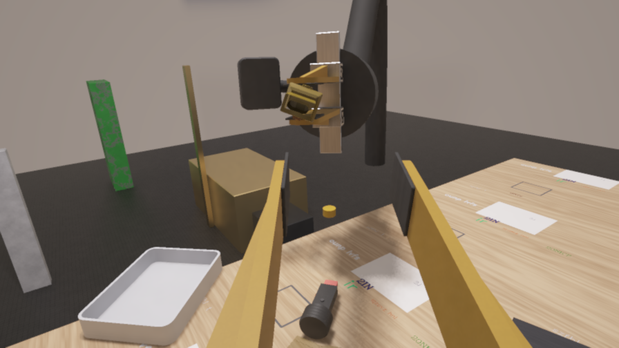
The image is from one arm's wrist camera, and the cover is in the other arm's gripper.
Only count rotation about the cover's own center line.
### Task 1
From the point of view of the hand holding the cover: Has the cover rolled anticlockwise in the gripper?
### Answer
yes
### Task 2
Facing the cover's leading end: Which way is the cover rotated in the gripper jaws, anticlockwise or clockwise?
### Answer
clockwise
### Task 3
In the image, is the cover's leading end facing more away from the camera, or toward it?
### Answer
toward
